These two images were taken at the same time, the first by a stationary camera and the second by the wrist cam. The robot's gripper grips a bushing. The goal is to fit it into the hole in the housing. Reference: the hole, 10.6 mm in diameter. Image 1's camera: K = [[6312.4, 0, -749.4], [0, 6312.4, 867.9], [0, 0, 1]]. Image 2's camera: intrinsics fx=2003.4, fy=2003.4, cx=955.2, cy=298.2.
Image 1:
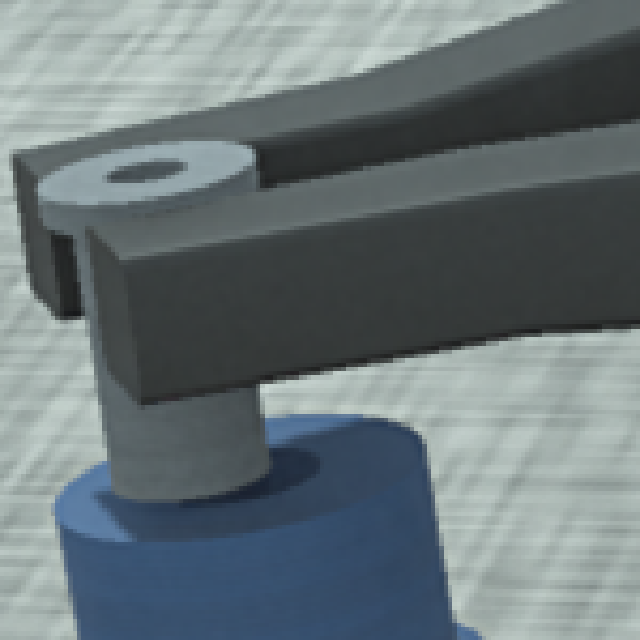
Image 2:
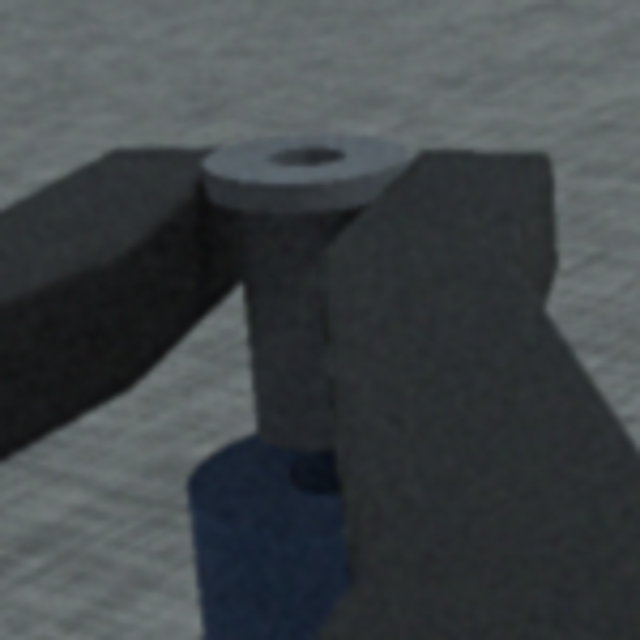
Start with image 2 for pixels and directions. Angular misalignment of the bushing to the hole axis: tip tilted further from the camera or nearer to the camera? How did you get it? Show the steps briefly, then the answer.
If it were straight, the bushing would be seen about 70° from end-on
It's seen about 68° from end-on
Its tail end leans 70 - 68 = 2° nearer to the camera, so its tip points further from the camera
Answer: Further
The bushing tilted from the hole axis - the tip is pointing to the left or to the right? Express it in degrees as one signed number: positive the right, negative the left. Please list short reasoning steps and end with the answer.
Tip at [329, 423]
10 mm back along its center line: [318, 290]
If it were straight, that would be at [318, 289]
The difference has a component of 0.0 px to the left
At about 15.02 px/mm, that's 0.0 / 15.02 = 0.0 mm
Its tail end leans asin(0.0 / 10) = 0° that way
Answer: 0
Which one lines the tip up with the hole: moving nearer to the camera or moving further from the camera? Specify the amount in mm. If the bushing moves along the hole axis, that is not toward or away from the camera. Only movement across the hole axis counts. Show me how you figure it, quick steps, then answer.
Image 2: tip at [329, 423], hole at [364, 467]
Image 1: tip at [191, 475], hole at [238, 476]
Let g be the gap along the axis, d the offset away from image 2's camera, and s the offset to the right in image 2
s ≈ -2.1 mm
In image 2 it looks 3.4 mm out along the axis: 0.93 g + 0.36 d = 3.4
In image 1 it looks -2.9 mm across the axis (right is positive): -0.88 d - 0.48 s = -2.9
Solving: g = 1.9 mm, d = 4.4 mm
Answer: Nearer, 4.4 mm
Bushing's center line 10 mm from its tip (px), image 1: [168, 322]
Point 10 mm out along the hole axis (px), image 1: [212, 325]
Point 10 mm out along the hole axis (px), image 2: [354, 331]
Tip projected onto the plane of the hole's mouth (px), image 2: [331, 448]
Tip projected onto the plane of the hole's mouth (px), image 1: [195, 503]
